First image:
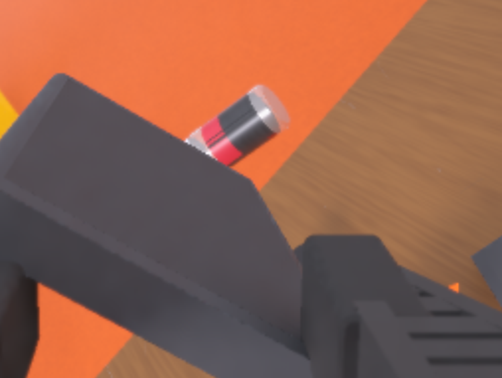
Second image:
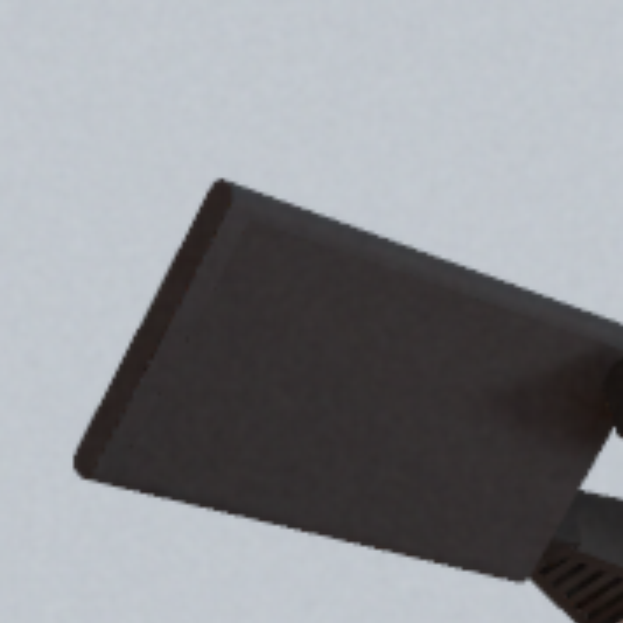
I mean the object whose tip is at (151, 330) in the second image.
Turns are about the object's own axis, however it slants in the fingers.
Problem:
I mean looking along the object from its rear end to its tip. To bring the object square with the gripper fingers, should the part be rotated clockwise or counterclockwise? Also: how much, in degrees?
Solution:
counterclockwise, 30°
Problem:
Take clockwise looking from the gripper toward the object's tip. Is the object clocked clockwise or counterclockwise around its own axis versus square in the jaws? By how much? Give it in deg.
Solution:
clockwise, 30°
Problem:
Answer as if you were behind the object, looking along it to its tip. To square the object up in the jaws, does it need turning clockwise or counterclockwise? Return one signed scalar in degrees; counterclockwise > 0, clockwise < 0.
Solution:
+30
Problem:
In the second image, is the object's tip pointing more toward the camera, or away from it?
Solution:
toward
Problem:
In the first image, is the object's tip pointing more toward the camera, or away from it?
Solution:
away
